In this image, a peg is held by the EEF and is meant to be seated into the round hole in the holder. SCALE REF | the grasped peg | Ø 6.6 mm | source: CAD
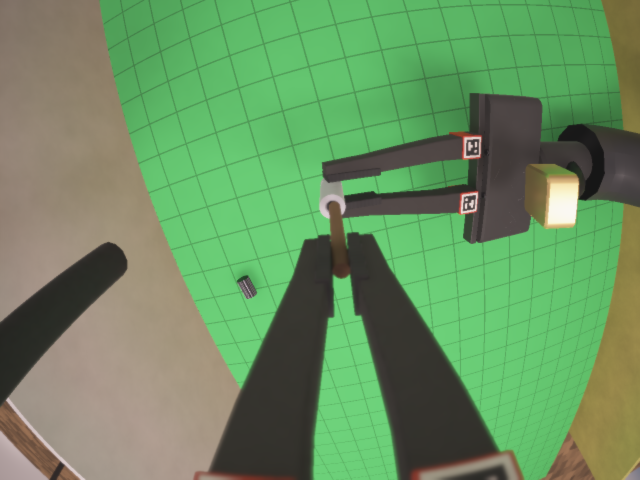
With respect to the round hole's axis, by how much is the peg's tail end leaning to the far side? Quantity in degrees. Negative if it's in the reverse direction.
-2
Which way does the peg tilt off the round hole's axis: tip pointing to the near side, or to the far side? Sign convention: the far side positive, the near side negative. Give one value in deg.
2
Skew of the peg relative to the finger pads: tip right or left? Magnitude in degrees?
1° left
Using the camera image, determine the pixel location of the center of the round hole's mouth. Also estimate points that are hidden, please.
[332, 206]
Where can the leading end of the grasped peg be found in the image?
[334, 206]
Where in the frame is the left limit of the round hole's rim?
[326, 207]
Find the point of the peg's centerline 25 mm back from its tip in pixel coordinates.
[336, 223]
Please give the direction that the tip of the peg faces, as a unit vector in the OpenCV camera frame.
[0.00, -0.42, 0.91]
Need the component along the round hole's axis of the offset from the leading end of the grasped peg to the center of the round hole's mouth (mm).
1.5
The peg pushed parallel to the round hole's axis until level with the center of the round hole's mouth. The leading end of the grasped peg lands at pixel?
[334, 205]
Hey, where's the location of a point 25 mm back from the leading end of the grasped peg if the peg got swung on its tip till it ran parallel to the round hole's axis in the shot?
[335, 224]
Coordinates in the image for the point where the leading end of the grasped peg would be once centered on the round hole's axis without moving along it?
[332, 207]
